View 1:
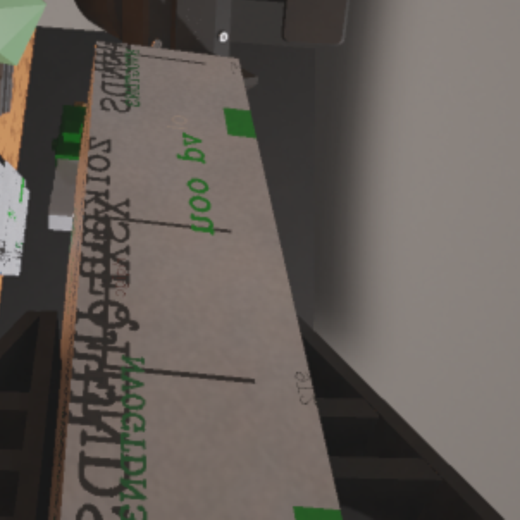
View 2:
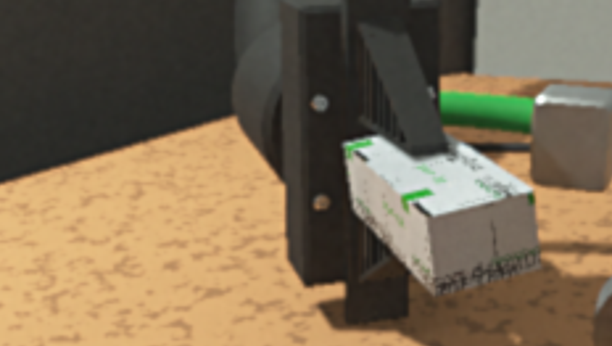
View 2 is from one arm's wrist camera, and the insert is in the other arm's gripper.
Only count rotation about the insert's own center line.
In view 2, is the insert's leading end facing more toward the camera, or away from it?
toward
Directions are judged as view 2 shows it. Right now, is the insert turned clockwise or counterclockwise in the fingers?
counterclockwise
